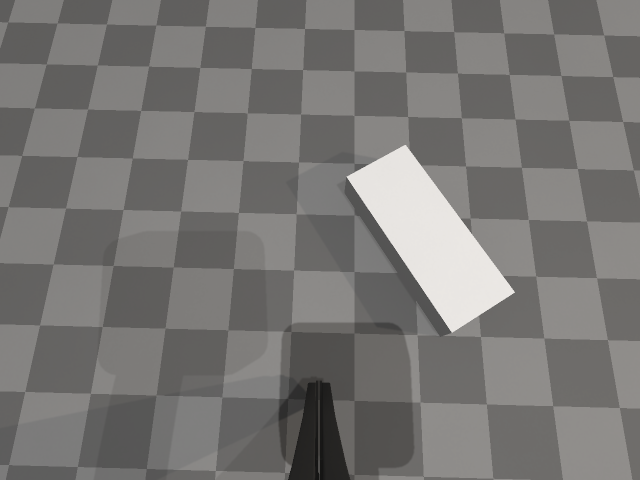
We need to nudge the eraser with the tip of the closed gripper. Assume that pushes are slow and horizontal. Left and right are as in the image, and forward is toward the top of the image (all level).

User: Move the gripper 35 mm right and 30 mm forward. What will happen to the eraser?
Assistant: It slides, and turns counterclockwise by about 15° (seen from above).

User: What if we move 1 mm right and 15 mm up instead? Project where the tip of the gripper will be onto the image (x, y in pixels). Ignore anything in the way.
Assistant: (324, 393)

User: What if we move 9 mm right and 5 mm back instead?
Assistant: (352, 412)
